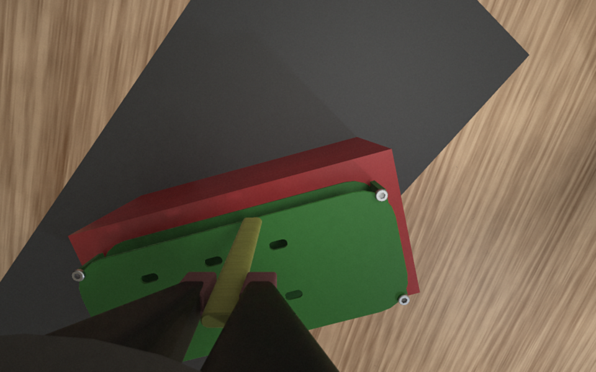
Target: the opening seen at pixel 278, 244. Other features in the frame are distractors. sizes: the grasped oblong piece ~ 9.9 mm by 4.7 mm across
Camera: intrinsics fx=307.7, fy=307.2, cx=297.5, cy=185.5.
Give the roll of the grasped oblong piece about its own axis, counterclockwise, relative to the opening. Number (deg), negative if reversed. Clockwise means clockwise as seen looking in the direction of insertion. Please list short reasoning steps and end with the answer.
Across its tip, its midline runs from (243, 221) to (260, 221)
Matched to the opening, that would run from (244, 223) to (260, 219)
So it's rolled about 15° clockwise
Final answer: -15

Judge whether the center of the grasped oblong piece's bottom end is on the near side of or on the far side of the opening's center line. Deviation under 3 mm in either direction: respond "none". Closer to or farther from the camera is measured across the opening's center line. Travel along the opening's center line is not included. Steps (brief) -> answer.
Tip at (252, 221), opening at (278, 244)
Gap along the axis ≈ 6.7 mm
Pushed straight in, it lands at (253, 217)
Its miss has a component of 22.7 px to the near side
Scale that way ≈ 1.71 px/mm
Offset = 22.7 / 1.71 = 13.3 mm
Final answer: Near side

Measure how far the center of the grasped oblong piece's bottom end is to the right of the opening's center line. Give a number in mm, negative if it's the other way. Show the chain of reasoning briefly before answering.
Tip at (252, 221), opening at (278, 244)
Gap along the axis ≈ 6.7 mm
Pushed straight in, it lands at (253, 217)
Its miss has a component of 29.3 px left
Scale that way ≈ 1.82 px/mm
Offset = 29.3 / 1.82 = 16.1 mm
Final answer: -16.1

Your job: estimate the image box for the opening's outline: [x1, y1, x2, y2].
[269, 239, 287, 250]

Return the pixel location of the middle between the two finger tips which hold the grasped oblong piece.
(232, 281)

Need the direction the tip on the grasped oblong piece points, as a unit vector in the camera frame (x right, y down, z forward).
[-0.03, -0.23, 0.97]

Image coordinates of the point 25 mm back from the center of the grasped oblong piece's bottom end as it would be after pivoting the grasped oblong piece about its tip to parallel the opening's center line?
(245, 240)

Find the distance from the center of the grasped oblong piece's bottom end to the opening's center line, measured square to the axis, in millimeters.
20.8
